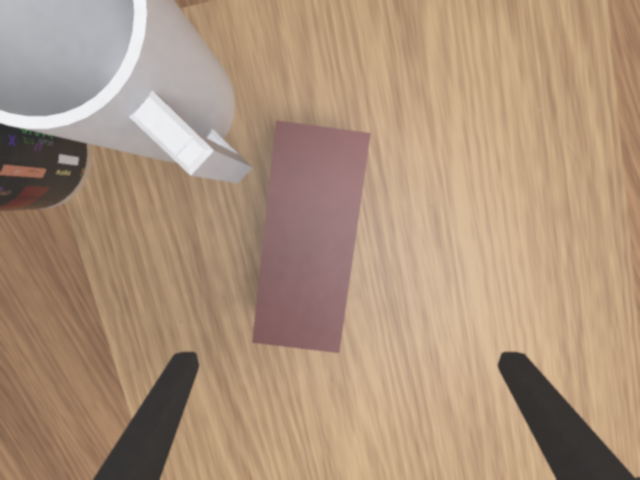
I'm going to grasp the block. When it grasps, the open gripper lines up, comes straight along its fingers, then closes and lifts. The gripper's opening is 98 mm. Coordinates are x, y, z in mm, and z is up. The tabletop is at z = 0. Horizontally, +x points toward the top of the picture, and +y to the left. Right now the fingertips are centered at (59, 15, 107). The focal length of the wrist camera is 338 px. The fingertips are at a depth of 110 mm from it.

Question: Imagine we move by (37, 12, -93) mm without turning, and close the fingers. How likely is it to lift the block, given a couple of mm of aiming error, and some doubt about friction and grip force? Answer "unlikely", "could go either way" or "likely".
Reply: likely

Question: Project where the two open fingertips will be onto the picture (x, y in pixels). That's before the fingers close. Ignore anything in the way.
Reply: (230, 222) and (398, 222)

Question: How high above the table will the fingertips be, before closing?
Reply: 14 mm

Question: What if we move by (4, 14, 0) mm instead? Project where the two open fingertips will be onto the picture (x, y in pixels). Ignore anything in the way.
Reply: (153, 349) and (456, 349)

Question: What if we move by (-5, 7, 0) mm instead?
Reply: (178, 372) and (477, 372)
